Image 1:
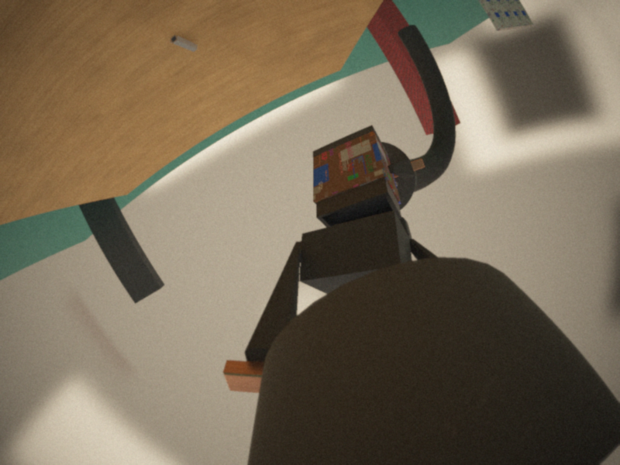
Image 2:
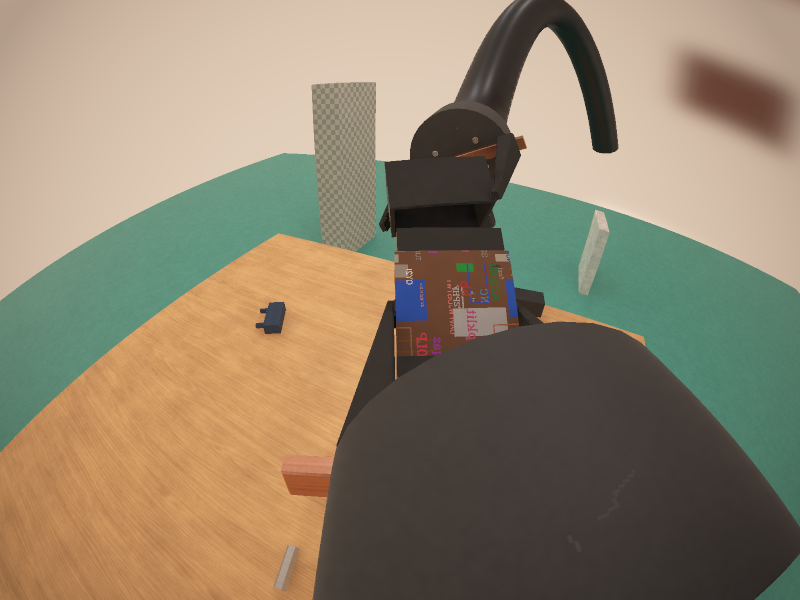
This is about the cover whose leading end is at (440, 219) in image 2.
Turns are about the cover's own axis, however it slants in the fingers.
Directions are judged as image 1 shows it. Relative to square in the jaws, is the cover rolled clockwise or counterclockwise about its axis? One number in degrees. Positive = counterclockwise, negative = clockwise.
31
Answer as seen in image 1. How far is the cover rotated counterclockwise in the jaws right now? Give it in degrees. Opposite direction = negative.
31
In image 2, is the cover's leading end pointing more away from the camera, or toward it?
Toward
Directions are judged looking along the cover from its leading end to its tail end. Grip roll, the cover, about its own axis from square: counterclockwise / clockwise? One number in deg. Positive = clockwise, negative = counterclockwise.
31
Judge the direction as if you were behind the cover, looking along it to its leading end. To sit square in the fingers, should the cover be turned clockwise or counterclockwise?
Clockwise
